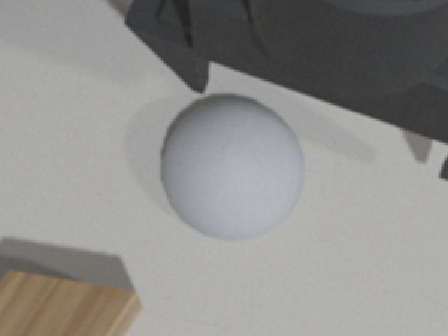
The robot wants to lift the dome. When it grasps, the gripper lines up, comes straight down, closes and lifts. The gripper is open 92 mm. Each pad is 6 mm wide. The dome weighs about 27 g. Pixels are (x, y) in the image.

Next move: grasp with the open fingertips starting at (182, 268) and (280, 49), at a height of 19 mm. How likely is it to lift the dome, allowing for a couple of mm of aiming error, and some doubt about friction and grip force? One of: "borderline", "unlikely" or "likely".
unlikely
